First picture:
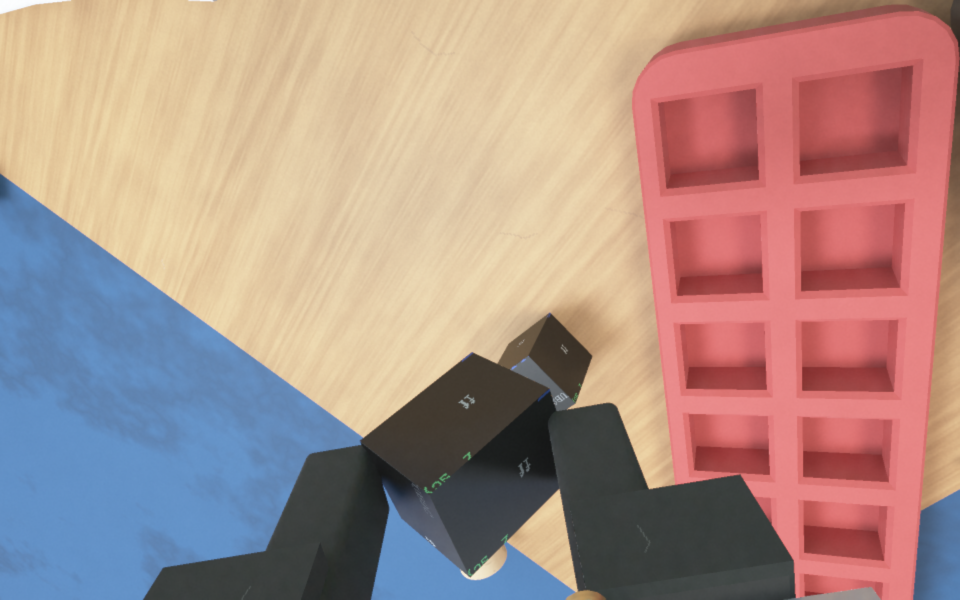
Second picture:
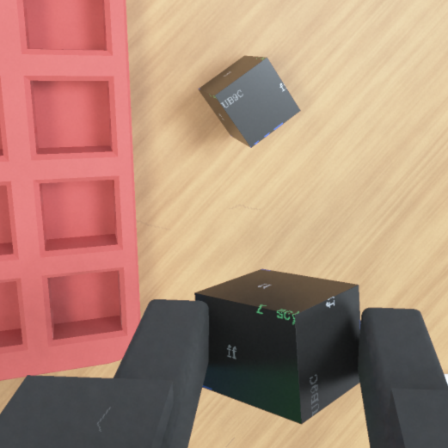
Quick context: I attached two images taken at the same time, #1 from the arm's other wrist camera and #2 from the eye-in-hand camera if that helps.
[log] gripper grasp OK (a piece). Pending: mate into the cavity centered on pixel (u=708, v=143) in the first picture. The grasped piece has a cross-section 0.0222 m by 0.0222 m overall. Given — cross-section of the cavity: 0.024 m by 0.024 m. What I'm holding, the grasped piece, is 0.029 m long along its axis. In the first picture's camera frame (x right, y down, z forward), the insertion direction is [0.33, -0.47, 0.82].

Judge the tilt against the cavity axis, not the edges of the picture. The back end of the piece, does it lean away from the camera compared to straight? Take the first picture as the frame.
Yes
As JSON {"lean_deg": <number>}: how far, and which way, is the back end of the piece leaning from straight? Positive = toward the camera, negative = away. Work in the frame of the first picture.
{"lean_deg": -21}
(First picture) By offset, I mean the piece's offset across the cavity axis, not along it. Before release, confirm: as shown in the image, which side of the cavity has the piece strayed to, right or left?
Left
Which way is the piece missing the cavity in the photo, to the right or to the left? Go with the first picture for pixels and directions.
It's missing it to the left.
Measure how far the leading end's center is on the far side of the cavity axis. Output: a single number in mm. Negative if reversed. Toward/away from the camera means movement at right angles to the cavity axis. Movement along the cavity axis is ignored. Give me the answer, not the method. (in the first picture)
38.6
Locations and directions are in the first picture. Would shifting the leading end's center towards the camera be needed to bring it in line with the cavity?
yes
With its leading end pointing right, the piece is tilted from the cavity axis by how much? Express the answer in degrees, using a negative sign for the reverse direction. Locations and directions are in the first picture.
24
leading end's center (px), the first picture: (523, 410)
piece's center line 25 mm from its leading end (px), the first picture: (429, 493)
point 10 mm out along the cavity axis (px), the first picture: (706, 153)
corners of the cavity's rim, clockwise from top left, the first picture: (657, 104), (755, 89), (759, 181), (665, 190)
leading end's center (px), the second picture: (233, 325)
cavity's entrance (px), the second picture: (86, 306)
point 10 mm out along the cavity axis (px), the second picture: (86, 319)
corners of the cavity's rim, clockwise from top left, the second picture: (47, 279), (119, 271), (122, 332), (52, 342)
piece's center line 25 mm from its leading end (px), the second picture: (317, 346)
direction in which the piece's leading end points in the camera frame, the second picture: [-0.77, -0.04, 0.63]
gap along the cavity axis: 81.6 mm
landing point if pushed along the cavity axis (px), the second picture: (177, 225)
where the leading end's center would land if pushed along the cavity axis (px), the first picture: (597, 247)
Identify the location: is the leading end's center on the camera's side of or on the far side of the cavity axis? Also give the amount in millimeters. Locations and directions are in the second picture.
camera's side, 20.9 mm
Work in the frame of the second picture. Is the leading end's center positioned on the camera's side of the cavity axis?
yes
